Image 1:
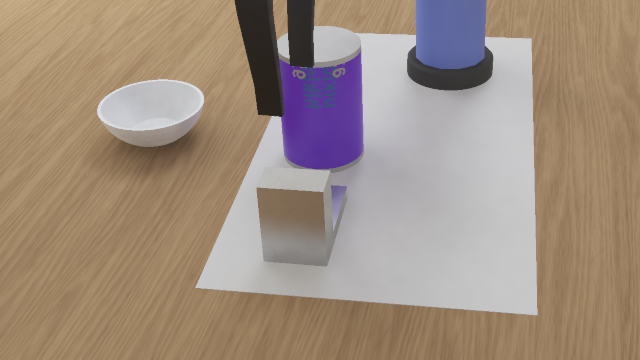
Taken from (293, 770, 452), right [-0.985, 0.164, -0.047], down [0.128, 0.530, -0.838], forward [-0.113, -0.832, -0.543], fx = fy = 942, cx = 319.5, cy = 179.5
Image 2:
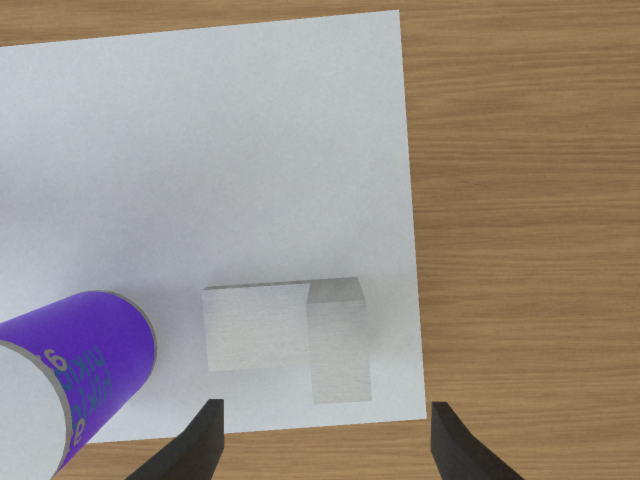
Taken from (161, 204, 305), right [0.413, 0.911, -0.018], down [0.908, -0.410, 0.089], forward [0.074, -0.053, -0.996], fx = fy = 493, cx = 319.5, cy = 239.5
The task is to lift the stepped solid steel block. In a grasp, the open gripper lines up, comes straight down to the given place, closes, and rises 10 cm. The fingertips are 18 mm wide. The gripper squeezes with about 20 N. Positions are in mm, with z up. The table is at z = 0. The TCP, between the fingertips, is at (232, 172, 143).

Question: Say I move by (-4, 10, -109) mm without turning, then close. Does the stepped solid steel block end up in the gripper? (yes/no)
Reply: yes

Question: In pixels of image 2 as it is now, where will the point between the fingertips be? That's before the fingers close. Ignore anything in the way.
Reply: (341, 321)

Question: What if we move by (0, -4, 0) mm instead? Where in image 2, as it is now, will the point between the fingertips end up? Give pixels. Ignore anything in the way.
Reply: (316, 429)

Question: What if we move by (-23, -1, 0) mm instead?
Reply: (296, 367)

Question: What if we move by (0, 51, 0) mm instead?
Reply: (464, 366)

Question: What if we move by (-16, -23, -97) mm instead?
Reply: (276, 333)

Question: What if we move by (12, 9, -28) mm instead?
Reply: (360, 410)
